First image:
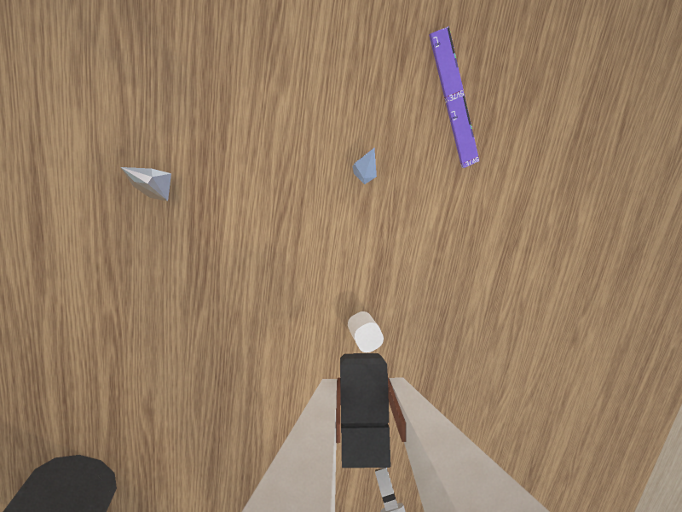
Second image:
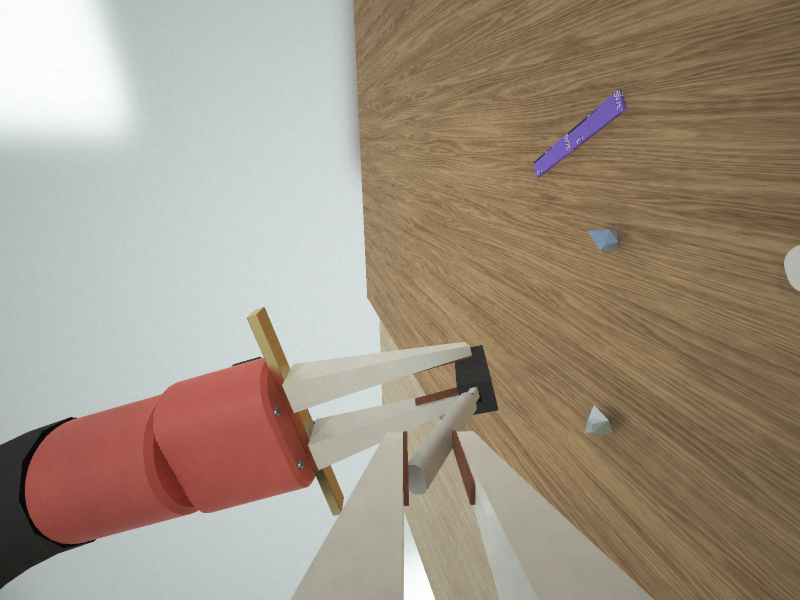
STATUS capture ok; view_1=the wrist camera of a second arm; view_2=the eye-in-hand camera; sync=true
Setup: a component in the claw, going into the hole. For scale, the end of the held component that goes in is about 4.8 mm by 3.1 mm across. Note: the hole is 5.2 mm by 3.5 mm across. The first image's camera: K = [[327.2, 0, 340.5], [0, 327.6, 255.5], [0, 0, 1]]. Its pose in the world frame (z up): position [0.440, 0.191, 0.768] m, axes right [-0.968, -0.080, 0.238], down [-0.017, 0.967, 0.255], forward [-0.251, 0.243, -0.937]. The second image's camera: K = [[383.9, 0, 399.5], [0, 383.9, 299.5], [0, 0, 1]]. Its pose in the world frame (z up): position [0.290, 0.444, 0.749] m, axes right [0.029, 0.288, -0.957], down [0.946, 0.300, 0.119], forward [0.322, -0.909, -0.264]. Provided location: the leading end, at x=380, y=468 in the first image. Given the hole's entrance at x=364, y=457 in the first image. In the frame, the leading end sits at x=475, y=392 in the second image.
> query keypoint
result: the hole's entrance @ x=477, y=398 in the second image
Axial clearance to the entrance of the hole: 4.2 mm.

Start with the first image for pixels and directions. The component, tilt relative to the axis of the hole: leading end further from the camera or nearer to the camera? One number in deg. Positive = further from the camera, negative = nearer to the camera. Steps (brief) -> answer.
Leading end at x=380, y=468
10 mm back along its center line: x=389, y=498
If it were straight, that would be at x=381, y=496
The difference has a component of 3.6 px nearer to the camera
At about 1.55 px/mm, that's 3.6 / 1.55 = 2.3 mm
Its tail end leans asin(2.3 / 10) = 13° that way, so its leading end points further from the camera
Final answer: 13

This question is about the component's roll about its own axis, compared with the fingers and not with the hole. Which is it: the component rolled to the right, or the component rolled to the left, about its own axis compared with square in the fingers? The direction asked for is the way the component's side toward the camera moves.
Left
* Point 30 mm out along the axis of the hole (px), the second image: x=484, y=439
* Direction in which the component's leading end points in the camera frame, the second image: [0.41, -0.12, 0.90]
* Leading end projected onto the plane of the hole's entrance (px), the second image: x=474, y=387
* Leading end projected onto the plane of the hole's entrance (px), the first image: x=380, y=457
